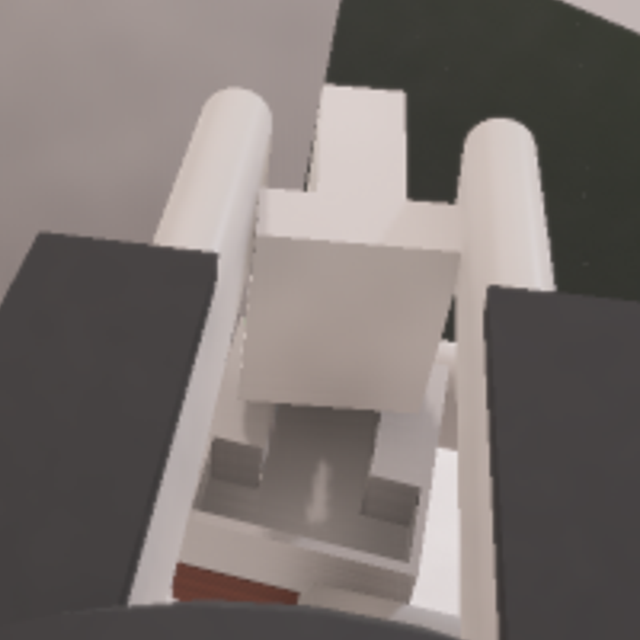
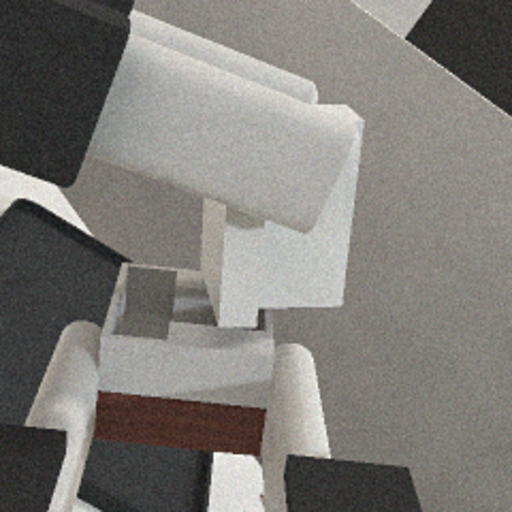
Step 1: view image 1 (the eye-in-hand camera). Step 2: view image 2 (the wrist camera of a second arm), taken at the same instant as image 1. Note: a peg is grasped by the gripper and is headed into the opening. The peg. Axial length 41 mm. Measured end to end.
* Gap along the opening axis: 3 mm
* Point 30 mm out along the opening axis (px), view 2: (205, 175)
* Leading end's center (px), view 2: (272, 294)
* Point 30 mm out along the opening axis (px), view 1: (347, 315)

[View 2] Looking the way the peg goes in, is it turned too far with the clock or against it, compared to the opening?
Against it

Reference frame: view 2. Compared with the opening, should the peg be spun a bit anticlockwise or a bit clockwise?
clockwise
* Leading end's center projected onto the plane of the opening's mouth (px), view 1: (329, 339)
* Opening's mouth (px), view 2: (192, 305)
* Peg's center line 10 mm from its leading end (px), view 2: (275, 252)
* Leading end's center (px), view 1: (331, 326)
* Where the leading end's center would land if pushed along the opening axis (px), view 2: (270, 308)

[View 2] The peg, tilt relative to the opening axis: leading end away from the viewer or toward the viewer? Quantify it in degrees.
0 degrees
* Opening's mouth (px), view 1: (322, 436)
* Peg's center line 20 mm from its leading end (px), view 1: (345, 252)

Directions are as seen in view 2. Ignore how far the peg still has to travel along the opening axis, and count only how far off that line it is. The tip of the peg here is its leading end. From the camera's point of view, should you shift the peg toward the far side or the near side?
The near side

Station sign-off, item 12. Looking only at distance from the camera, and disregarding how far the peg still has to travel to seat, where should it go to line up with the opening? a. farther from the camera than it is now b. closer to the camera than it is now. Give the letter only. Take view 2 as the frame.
b
